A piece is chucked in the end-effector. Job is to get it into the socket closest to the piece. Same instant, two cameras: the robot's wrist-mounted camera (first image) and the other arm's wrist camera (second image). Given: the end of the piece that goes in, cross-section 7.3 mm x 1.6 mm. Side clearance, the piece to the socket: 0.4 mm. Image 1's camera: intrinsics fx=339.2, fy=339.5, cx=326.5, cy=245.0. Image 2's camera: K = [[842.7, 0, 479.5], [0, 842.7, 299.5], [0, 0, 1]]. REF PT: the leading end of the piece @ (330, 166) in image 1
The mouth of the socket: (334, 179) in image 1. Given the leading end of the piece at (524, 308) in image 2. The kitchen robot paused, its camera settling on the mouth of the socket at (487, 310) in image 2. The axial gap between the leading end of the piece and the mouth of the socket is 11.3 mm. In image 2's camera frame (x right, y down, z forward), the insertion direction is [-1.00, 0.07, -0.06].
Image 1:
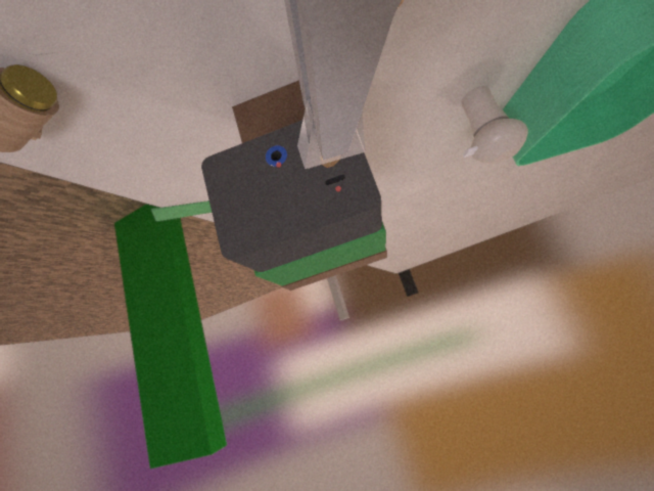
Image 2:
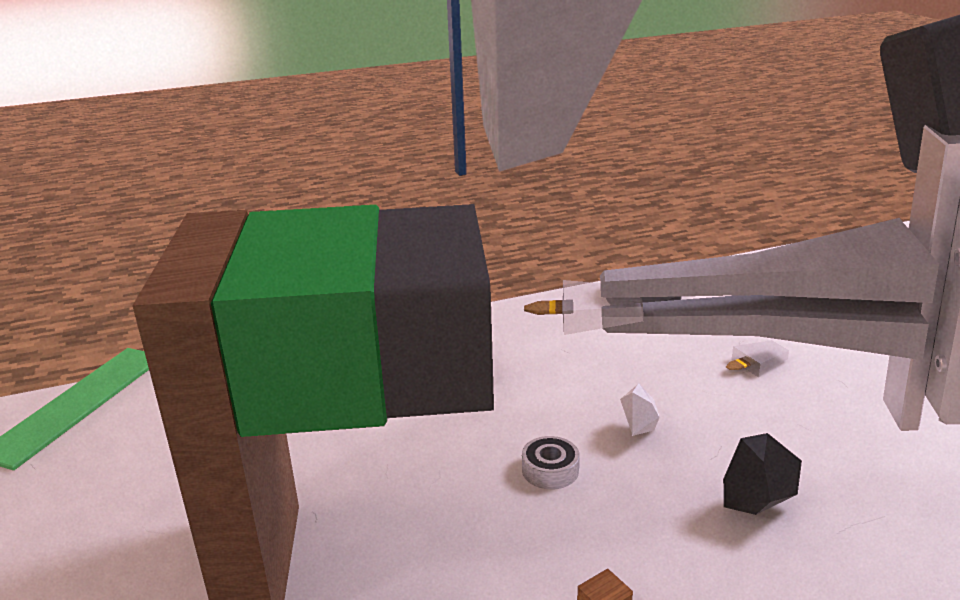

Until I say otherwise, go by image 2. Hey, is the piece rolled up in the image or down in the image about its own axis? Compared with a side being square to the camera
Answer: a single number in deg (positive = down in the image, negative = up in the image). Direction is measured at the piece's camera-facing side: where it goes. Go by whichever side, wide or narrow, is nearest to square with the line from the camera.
+29
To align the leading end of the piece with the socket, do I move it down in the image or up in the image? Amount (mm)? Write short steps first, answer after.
Tip at (524, 308), socket at (487, 310)
Gap along the axis ≈ 11.3 mm
Pushed straight in, it lands at (487, 310)
Its miss has a component of 0.2 px down in the image
Scale that way ≈ 3.23 px/mm
Offset = 0.2 / 3.23 = 0.1 mm
Answer: 0.1 mm up
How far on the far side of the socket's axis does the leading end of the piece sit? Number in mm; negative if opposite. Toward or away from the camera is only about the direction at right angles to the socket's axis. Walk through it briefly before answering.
Image 2: tip at (524, 308), socket at (487, 310)
Image 1: tip at (330, 166), socket at (334, 179)
Let g be the gap along the axis, d the offset away from image 2's camera, and s the offset downward in image 2
s ≈ 0.1 mm
In image 2 it looks 11.3 mm out along the axis: 1.0 g - 0.06 d = 11.3
In image 1 it looks -0.1 mm across the axis (right is positive): -0.87 d + 0.48 s = -0.1
Solving: g = 11.3 mm, d = 0.2 mm
Answer: +0.2
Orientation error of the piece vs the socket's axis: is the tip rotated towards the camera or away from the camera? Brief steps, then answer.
Tip at (524, 308)
30 mm back along its center line: (621, 304)
If it were straight, that would be at (619, 302)
The difference has a component of 4.0 px towards the camera
At about 0.72 px/mm, that's 4.0 / 0.72 = 5.6 mm
Its back end leans asin(5.6 / 30) = 11° that way, so its tip points away from the camera
Answer: away
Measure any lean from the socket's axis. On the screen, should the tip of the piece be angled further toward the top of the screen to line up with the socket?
No
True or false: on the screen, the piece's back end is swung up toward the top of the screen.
False
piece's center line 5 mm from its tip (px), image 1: (330, 159)
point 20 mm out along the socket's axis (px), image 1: (326, 154)
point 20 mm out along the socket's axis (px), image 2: (551, 306)
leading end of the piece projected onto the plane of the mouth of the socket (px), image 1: (334, 179)
